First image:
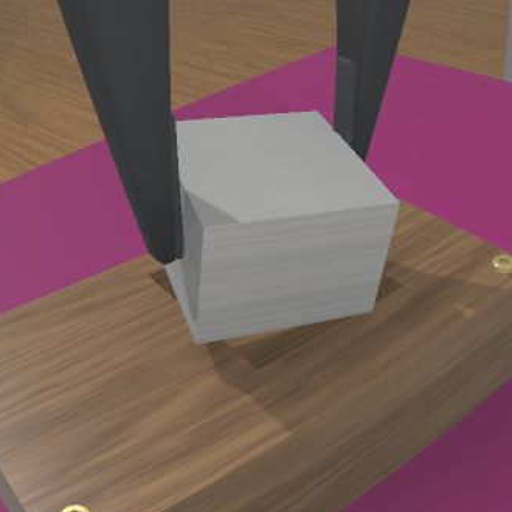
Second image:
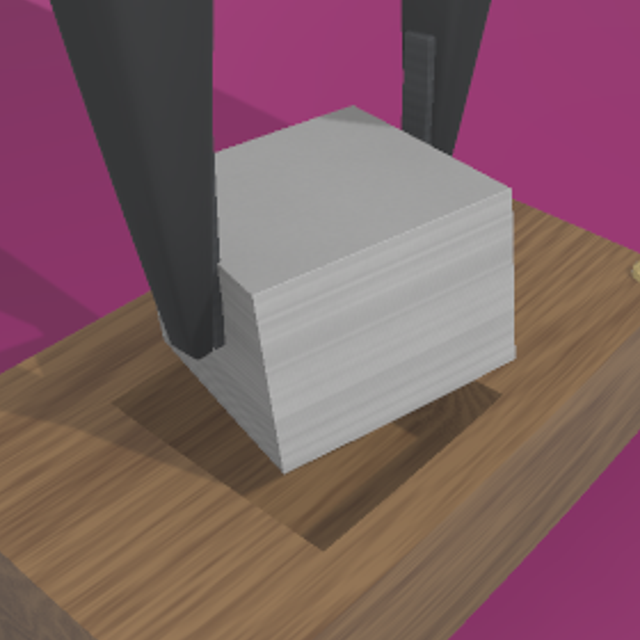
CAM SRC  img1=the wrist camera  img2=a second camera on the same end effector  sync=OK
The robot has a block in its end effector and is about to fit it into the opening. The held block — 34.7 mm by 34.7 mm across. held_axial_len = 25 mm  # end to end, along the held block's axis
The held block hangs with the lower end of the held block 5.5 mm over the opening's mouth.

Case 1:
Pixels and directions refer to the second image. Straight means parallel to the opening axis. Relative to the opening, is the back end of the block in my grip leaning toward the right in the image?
No
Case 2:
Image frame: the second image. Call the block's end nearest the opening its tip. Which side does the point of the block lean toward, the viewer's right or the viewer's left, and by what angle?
The viewer's right, 8°
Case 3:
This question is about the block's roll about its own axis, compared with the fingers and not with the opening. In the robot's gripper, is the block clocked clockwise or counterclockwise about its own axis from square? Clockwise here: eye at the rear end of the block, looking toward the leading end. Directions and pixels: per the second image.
clockwise
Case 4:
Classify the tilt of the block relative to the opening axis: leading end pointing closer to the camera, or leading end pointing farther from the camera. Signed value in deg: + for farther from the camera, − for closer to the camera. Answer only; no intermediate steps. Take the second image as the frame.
-2
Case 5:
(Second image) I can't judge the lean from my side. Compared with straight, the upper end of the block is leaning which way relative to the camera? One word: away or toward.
away
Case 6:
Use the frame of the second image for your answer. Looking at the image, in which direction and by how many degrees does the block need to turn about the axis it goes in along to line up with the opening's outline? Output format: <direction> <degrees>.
counterclockwise 18
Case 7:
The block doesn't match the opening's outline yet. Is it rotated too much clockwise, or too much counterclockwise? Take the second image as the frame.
It's rotated too much clockwise.
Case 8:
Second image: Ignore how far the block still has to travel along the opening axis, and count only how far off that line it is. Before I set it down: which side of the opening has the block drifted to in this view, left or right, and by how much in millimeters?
Right, 3 millimeters
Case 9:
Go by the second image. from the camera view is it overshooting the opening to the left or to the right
to the right
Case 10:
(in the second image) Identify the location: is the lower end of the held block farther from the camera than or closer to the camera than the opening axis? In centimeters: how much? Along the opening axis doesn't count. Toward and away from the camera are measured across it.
farther, 0.4 cm
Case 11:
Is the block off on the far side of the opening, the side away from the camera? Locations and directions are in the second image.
Yes
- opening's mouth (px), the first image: [273, 281]
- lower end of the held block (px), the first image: [255, 269]
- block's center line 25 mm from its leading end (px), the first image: [269, 160]
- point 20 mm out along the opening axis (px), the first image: [271, 196]
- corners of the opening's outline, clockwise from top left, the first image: [147, 275], [285, 215], [404, 286], [258, 369]
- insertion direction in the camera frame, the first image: [0.03, 0.88, 0.47]
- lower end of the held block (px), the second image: [332, 350]
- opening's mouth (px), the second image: [309, 400]
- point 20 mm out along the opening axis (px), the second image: [313, 278]
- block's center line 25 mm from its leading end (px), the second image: [310, 185]
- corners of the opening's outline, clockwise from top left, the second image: [110, 402], [298, 286], [503, 394], [323, 551]
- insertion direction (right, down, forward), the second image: [-0.03, 0.85, 0.53]
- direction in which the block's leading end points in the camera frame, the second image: [0.11, 0.87, 0.49]
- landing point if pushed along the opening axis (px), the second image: [330, 381]
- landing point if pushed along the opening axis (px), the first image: [256, 291]
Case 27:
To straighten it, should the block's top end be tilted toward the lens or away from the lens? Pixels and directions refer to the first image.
Away from the lens, 4 degrees.
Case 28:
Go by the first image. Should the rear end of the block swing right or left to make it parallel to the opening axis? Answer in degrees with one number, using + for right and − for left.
-8
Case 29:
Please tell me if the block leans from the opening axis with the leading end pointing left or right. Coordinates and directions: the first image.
left
